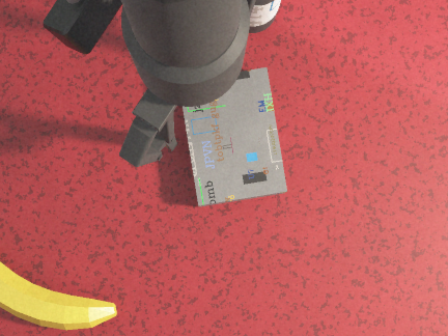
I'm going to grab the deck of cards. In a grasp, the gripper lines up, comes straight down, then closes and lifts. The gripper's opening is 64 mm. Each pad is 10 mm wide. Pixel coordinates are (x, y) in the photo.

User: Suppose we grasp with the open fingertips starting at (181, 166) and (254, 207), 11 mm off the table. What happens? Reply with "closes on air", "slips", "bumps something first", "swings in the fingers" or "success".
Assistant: slips
